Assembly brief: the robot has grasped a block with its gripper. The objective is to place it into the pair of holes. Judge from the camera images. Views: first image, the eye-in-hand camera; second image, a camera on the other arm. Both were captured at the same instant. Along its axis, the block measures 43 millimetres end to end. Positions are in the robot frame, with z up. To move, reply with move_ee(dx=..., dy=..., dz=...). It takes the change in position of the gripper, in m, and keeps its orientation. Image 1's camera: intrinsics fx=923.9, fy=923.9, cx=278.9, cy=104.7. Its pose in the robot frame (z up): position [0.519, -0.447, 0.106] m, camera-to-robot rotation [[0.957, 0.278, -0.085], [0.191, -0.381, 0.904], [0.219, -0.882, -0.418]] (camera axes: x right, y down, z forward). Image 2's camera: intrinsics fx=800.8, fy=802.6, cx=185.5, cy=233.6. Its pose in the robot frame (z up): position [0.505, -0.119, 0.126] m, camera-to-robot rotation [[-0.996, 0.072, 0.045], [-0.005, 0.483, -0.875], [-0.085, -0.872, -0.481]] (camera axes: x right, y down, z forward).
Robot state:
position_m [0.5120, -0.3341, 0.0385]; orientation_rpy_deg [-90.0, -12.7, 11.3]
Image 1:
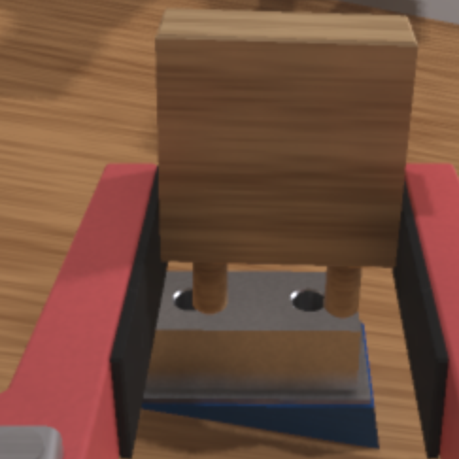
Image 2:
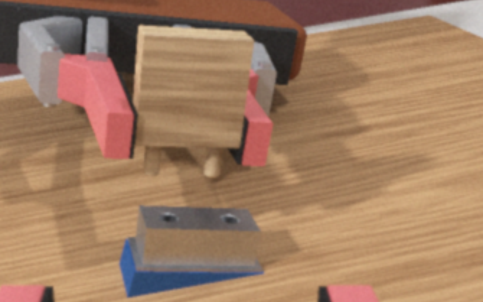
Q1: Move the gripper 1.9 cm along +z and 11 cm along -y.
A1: move_ee(dx=0.0000, dy=-0.1100, dz=0.0190)
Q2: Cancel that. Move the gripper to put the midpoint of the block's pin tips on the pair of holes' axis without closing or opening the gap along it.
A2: move_ee(dx=-0.0063, dy=0.0117, dz=-0.0008)
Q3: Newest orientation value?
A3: [-90.0, -12.7, 11.3]
